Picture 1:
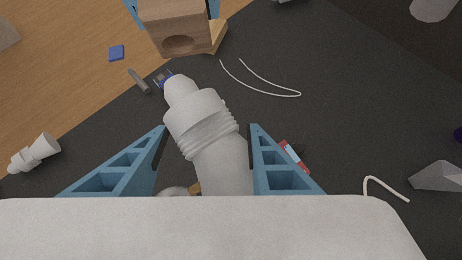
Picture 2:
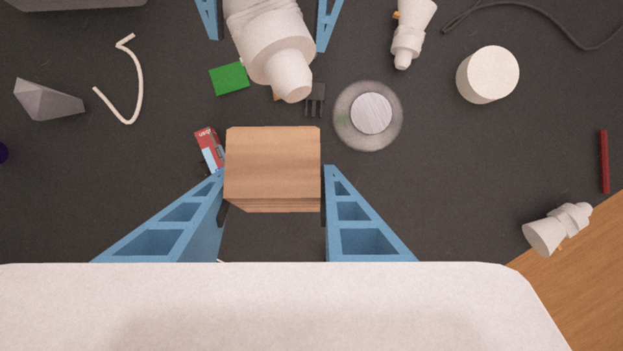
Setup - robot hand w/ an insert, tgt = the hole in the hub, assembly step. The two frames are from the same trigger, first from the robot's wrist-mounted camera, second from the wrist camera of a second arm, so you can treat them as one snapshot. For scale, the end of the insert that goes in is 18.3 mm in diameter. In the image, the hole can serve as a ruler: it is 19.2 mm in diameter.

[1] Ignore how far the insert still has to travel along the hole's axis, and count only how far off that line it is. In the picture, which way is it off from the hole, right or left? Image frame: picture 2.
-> right
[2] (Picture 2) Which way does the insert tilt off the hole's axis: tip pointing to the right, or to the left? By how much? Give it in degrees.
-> right, 24 degrees
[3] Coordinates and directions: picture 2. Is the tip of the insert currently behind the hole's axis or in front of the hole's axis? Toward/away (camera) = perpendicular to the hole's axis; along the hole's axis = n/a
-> in front
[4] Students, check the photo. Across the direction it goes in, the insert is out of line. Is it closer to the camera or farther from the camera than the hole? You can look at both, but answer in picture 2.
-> Closer
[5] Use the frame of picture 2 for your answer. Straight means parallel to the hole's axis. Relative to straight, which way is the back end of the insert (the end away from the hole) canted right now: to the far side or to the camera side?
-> Far side
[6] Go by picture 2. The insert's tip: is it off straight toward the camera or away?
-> Toward, by 3°.
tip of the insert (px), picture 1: [173, 81]
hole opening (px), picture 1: [179, 44]
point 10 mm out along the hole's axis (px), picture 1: [181, 60]
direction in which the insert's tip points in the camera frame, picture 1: [-0.54, -0.83, 0.16]
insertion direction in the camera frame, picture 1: [-0.15, -0.97, 0.21]
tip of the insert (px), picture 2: [298, 94]
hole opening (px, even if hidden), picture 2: [286, 146]
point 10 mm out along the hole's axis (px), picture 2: [287, 124]
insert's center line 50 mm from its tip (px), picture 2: [255, 4]
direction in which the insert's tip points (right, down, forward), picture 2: [0.41, 0.88, -0.23]
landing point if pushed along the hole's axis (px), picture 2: [298, 145]
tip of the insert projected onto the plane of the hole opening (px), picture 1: [169, 44]
